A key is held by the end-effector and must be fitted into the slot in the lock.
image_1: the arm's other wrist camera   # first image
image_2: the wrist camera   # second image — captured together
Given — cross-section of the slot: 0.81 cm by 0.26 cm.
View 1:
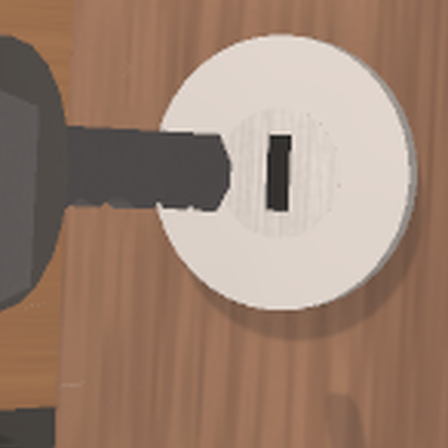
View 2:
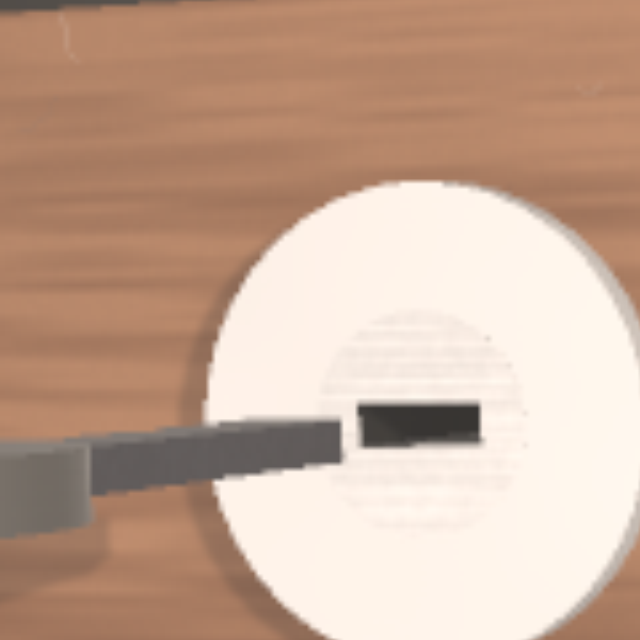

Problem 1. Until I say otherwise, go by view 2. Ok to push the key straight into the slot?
Yes. It's lined up and straight, so guide it straight in.
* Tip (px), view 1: (219, 174)
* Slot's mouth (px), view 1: (278, 172)
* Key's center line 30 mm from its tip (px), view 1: (70, 173)
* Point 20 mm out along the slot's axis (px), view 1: (199, 173)
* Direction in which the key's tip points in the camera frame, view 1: [0.31, -0.01, 0.95]
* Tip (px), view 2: (302, 438)
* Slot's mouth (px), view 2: (419, 424)
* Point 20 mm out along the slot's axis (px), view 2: (265, 442)
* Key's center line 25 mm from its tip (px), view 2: (70, 466)
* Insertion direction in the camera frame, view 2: [0.38, -0.07, 0.92]
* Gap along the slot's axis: 15.3 mm
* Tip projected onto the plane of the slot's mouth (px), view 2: (418, 425)
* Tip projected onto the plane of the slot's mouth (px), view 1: (278, 173)
